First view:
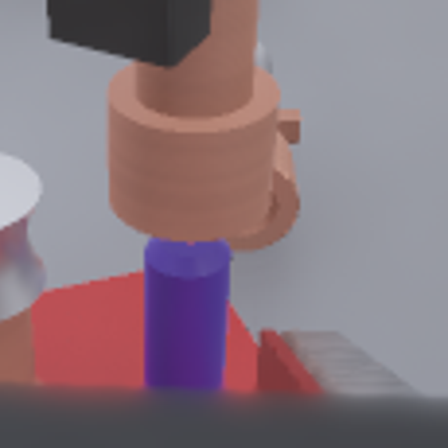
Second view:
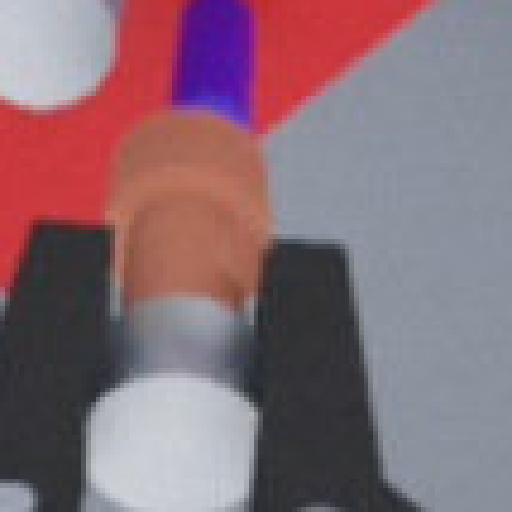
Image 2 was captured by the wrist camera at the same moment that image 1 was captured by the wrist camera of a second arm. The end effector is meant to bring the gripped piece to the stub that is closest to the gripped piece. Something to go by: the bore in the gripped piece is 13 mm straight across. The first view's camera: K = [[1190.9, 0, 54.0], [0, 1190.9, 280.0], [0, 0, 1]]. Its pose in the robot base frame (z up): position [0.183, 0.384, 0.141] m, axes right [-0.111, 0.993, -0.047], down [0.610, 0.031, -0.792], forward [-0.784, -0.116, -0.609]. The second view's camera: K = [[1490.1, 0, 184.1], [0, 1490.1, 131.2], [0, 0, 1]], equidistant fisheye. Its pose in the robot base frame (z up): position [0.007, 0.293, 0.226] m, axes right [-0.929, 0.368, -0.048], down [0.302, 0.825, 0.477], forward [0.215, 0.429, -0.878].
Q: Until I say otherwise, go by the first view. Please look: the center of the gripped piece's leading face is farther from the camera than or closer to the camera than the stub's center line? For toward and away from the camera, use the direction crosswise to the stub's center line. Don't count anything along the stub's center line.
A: Closer

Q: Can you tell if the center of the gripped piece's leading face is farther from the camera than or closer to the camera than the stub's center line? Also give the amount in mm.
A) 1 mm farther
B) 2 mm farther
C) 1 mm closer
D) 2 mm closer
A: D
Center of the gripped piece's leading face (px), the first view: [189, 197]
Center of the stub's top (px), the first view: [187, 239]
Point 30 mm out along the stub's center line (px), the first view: [193, 40]
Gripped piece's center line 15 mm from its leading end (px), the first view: [192, 96]
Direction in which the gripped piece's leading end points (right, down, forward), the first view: [0.03, 0.80, 0.60]
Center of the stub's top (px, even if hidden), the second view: [208, 139]
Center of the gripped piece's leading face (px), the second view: [188, 175]
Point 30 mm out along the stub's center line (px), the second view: [199, 258]
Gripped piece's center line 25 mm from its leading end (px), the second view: [183, 281]
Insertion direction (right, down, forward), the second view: [0.05, -0.48, 0.88]
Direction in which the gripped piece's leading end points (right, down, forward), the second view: [0.03, -0.48, 0.88]
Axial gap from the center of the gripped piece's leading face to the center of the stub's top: 9 mm
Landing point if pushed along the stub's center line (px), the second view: [191, 144]
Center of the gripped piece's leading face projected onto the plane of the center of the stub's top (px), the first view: [187, 250]

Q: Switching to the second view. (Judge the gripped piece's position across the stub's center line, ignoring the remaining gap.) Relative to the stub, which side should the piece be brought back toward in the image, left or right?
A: Right

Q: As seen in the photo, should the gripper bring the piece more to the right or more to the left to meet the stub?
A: It should bring it more to the right.
